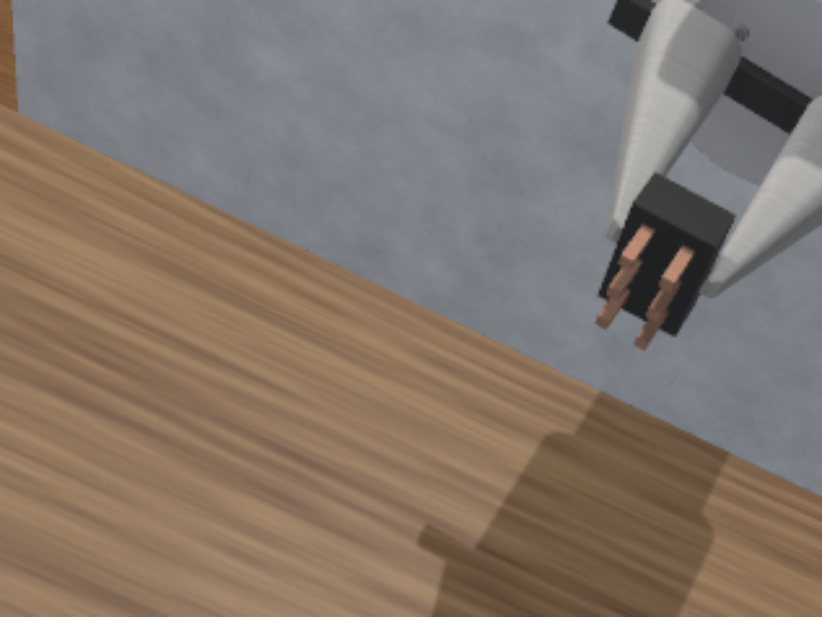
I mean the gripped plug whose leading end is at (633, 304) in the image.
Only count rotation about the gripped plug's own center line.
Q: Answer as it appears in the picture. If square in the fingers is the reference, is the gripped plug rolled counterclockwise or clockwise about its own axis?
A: counterclockwise

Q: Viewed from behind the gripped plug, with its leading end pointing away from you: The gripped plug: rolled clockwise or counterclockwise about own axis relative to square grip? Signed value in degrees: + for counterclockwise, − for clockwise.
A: -4.7

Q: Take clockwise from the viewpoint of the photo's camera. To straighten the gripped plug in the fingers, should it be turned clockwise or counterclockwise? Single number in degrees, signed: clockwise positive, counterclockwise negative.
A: 4.7
